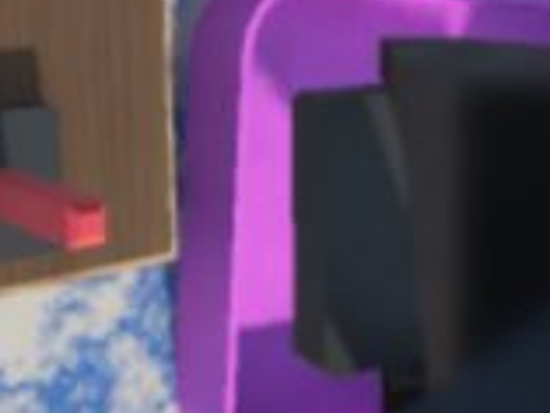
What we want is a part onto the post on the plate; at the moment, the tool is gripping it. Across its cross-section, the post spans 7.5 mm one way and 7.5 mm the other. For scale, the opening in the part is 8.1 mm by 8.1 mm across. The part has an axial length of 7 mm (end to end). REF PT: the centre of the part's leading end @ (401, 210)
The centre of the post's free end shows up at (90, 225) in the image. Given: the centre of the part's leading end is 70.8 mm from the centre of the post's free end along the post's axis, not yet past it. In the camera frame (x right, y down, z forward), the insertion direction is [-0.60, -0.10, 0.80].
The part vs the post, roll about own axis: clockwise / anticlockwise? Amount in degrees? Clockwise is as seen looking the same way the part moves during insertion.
0°

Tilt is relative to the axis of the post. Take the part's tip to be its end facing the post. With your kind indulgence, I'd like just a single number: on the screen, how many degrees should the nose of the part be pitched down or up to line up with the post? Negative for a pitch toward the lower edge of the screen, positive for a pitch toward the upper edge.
-3°

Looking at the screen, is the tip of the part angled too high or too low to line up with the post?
Too high

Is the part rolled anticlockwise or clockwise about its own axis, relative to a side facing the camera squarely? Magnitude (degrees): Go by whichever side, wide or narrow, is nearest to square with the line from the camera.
anticlockwise, 21°

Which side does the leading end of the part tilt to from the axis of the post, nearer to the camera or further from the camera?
further

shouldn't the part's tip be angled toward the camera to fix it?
yes

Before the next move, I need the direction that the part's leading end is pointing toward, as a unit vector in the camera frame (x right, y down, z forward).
[-0.49, -0.12, 0.86]

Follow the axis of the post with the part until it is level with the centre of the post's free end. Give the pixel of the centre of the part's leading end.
(117, 142)

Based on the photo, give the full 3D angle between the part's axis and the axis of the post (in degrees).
7°
